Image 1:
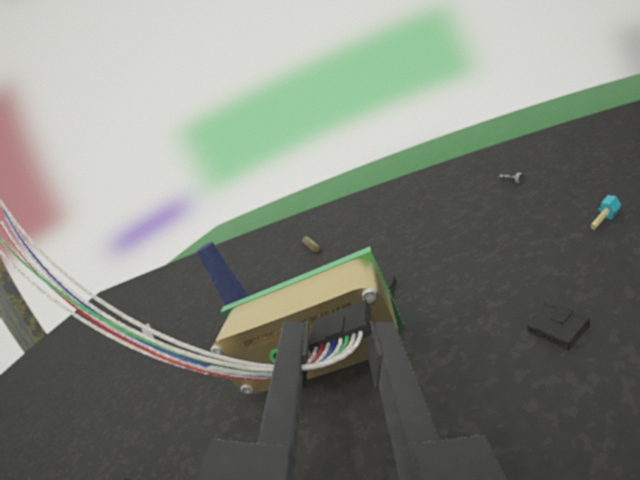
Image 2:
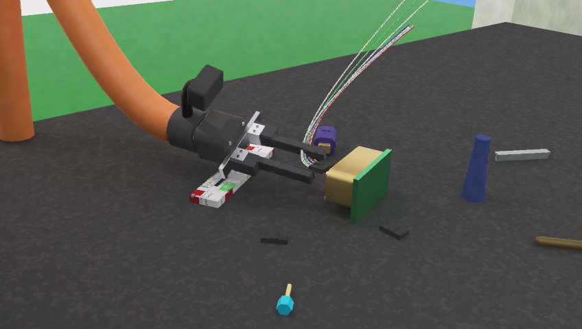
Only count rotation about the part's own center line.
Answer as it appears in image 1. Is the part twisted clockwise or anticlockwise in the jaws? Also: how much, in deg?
anticlockwise, 32°
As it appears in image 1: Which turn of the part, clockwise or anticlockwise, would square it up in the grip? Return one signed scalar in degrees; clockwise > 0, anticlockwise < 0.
32
